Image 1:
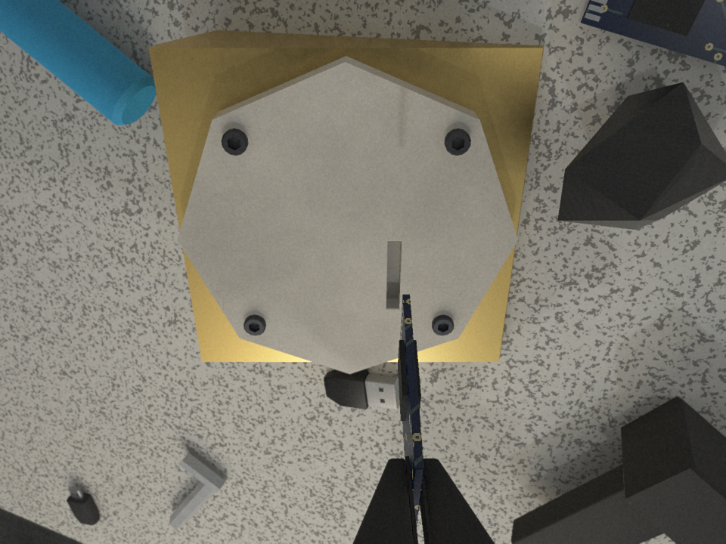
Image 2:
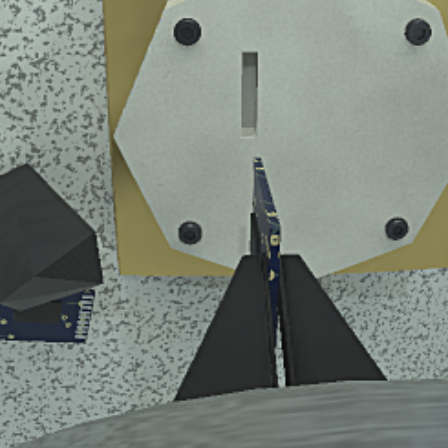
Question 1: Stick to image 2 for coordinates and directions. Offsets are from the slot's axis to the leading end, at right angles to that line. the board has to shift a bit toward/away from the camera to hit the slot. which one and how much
toward, 9 mm
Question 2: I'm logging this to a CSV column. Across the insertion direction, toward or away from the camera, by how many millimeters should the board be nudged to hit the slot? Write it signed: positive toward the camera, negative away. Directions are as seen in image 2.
9
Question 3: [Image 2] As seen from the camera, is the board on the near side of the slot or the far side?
far
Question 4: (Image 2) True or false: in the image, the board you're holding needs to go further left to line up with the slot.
False
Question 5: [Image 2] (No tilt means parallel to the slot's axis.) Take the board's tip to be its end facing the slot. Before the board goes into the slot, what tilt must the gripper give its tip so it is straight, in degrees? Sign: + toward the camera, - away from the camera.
+12°
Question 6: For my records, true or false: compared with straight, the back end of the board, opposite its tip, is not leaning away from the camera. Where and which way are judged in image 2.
True
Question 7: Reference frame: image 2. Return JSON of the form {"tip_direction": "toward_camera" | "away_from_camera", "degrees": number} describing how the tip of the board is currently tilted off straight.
{"tip_direction": "away_from_camera", "degrees": 12}
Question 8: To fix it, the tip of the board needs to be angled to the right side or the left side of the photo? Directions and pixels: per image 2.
It needs to be angled to the right side.
